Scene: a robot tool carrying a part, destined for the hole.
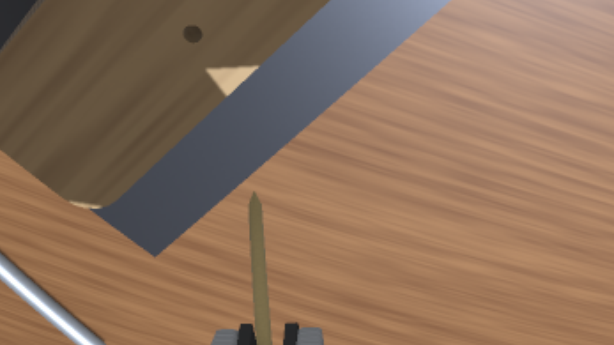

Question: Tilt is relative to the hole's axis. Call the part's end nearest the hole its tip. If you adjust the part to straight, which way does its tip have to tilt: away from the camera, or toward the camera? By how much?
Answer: Away from the camera, 3 degrees
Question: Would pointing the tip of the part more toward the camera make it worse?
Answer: Yes
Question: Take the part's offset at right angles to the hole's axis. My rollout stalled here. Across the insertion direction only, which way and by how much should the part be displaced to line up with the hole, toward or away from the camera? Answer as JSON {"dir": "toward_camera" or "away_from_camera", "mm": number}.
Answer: {"dir": "toward_camera", "mm": 22}
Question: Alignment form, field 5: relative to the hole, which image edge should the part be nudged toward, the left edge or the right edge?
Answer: Left edge
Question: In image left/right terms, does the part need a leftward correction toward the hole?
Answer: Yes
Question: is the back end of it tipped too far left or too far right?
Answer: right
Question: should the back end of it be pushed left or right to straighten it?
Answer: left
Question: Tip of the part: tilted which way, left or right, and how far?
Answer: 9° to the left
